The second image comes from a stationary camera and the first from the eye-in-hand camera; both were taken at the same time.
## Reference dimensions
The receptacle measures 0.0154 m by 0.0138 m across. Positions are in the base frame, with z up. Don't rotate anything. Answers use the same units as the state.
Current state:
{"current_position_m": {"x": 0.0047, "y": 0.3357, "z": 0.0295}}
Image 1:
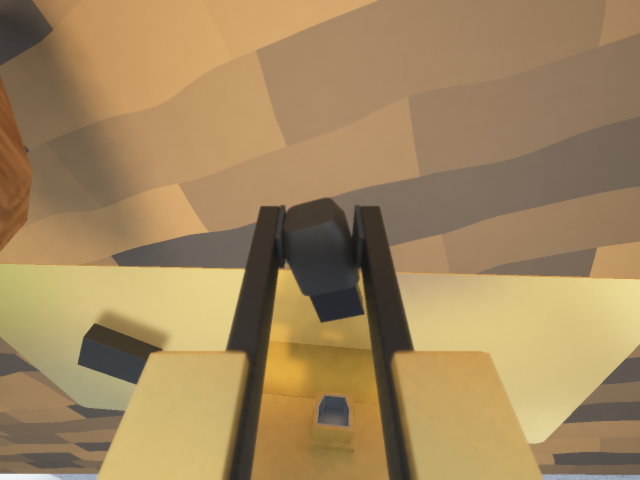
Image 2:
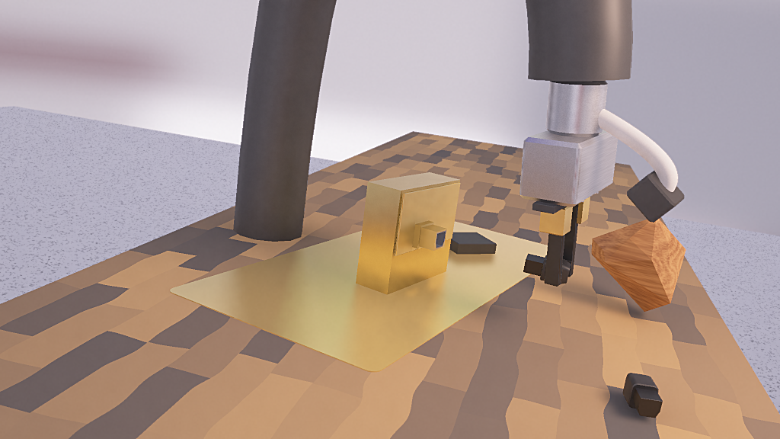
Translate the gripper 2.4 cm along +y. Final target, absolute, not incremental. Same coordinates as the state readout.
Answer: {"x": 0.0047, "y": 0.3597, "z": 0.0295}
